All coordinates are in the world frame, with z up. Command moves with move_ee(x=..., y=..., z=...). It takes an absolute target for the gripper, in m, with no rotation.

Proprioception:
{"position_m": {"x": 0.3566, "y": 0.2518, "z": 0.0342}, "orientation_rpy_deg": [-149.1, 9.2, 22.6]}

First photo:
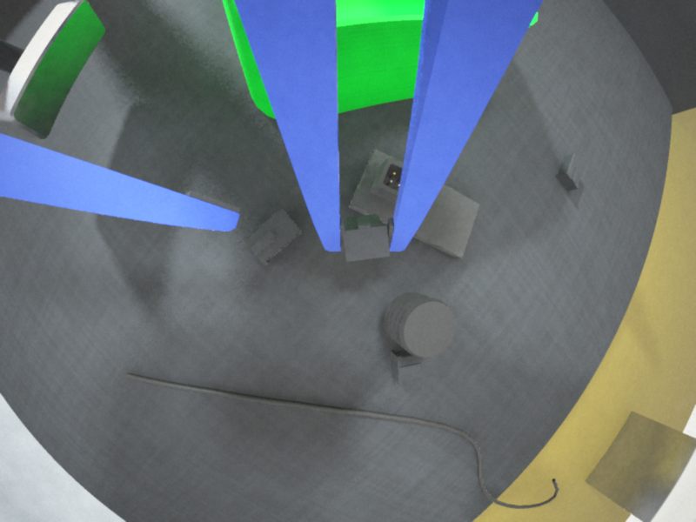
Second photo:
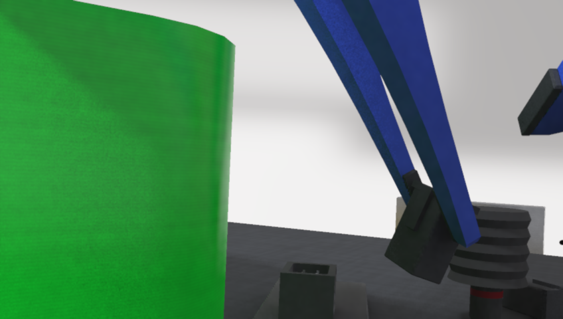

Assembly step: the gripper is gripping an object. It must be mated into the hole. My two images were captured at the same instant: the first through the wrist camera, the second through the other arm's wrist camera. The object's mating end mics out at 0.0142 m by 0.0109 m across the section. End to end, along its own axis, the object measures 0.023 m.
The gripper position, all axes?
{"x": 0.3566, "y": 0.2518, "z": 0.0342}

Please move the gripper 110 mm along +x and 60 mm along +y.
move_ee(x=0.4666, y=0.3118, z=0.0342)

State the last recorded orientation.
[-149.1, 9.2, 22.6]
